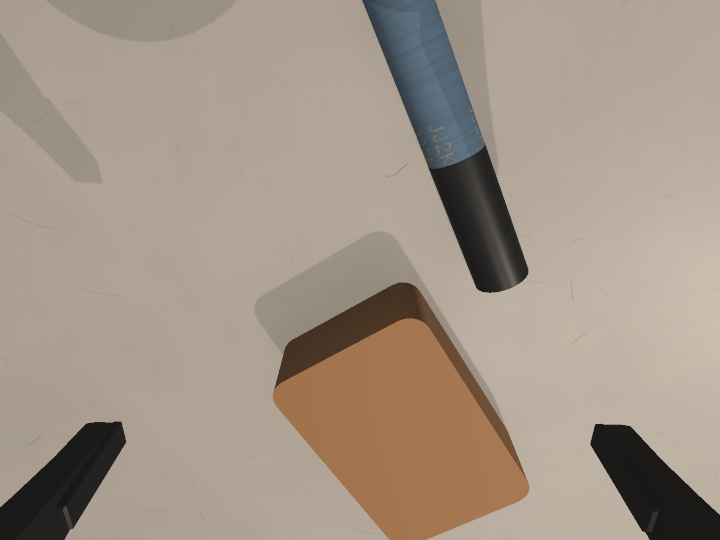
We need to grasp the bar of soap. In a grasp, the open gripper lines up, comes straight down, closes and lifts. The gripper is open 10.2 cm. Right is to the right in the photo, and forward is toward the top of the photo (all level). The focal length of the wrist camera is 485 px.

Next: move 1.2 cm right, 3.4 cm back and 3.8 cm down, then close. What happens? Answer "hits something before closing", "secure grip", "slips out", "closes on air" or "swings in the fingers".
secure grip
